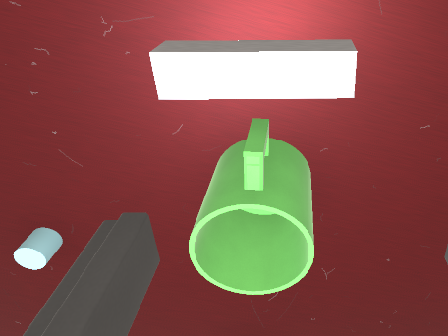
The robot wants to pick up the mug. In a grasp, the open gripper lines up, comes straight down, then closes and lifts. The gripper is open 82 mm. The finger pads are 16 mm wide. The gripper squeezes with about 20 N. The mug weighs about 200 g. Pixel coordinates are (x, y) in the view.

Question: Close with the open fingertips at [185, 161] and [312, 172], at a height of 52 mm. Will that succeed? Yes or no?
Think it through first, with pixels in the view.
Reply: Way in: clear.
The fingers overlap it by 13 mm from their tips.
Width at the pads: 13 mm
Once gripped, the pads press on it head-on.
Weight: about 200 g
Center of mass: [259, 198], 43 mm horizontally from the middle of where it's gripped
The pads can hold that.
Answer: Yes
